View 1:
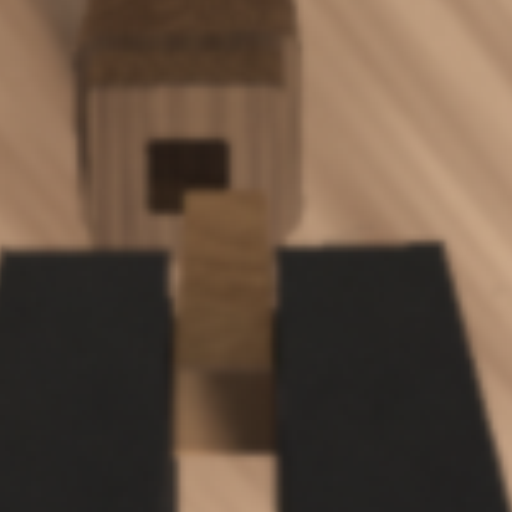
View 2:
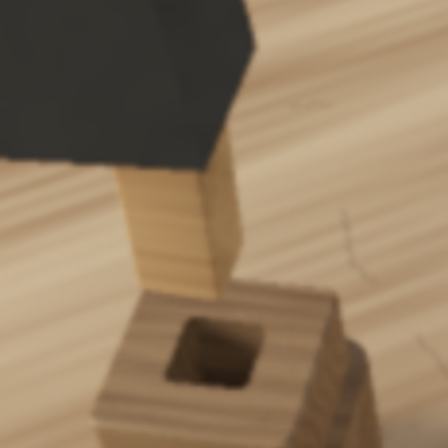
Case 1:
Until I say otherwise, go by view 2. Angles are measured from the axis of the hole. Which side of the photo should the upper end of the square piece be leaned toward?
The left.
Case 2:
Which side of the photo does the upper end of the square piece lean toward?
The right.
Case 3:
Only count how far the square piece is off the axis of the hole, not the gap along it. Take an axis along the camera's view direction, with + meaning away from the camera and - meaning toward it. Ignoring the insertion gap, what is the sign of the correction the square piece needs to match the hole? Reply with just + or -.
+
